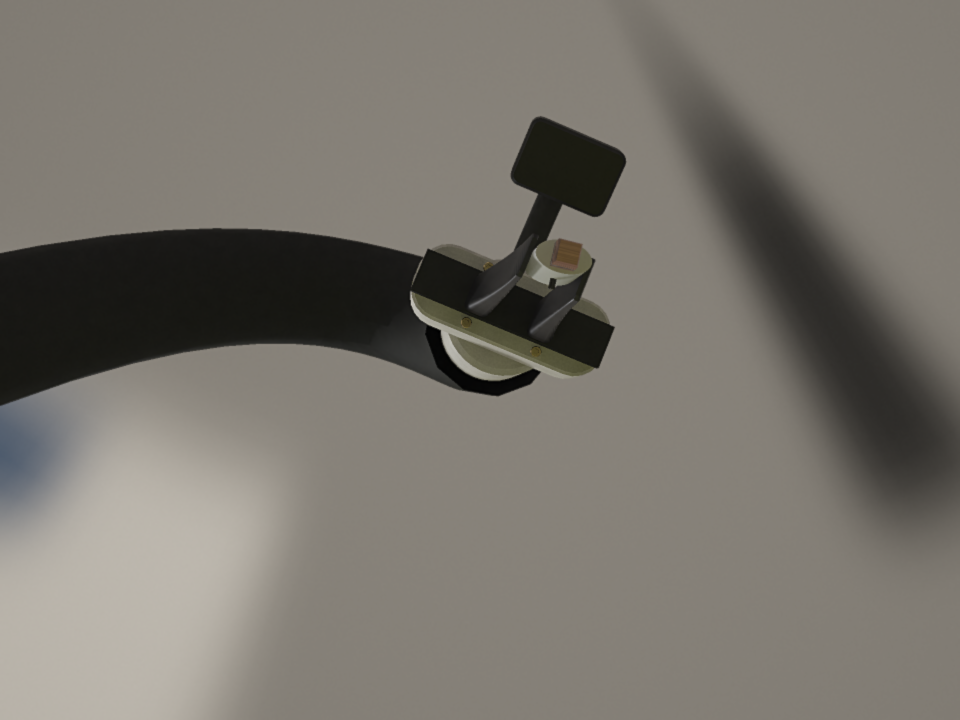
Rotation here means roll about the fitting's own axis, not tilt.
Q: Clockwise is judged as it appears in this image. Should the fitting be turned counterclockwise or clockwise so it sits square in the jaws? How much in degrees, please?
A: Clockwise, 9 degrees
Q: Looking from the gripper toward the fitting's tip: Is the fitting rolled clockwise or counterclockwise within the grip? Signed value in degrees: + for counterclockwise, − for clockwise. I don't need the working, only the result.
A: -9
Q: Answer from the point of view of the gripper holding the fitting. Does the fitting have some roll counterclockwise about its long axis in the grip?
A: No
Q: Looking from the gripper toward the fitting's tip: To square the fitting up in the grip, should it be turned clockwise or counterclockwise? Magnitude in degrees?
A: Counterclockwise, 9 degrees
